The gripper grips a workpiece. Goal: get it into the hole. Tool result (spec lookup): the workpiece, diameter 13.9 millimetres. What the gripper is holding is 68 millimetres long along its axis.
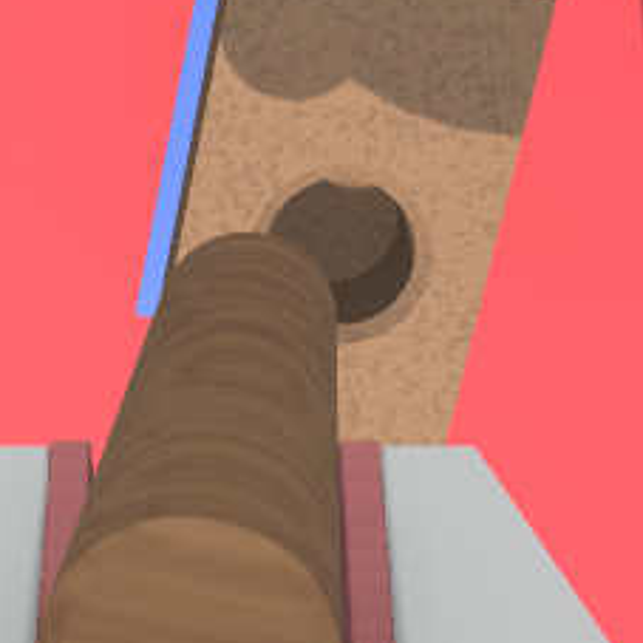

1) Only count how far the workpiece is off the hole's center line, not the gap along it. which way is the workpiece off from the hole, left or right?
left
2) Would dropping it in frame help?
Yes
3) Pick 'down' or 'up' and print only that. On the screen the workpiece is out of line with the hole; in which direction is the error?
up
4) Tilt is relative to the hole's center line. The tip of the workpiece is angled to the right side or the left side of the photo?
It is angled to the right side.
